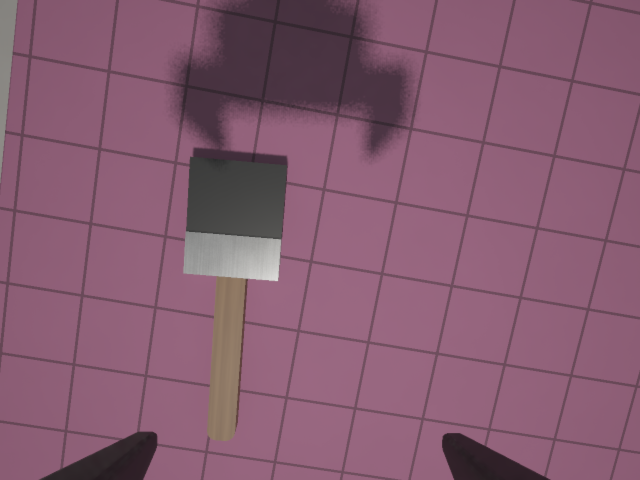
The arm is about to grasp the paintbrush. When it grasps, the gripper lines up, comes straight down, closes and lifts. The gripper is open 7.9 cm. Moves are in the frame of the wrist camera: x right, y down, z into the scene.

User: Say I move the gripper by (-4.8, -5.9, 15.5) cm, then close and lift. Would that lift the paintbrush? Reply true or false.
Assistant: true

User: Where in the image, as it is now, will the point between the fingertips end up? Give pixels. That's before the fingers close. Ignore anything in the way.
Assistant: (234, 234)

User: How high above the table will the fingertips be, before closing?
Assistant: 0.7 cm
